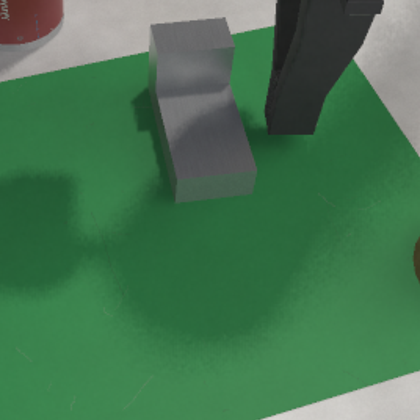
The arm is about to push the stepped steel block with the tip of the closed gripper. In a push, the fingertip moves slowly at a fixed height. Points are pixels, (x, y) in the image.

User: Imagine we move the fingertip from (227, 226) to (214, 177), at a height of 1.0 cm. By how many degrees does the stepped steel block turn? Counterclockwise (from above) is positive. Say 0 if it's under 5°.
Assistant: 0
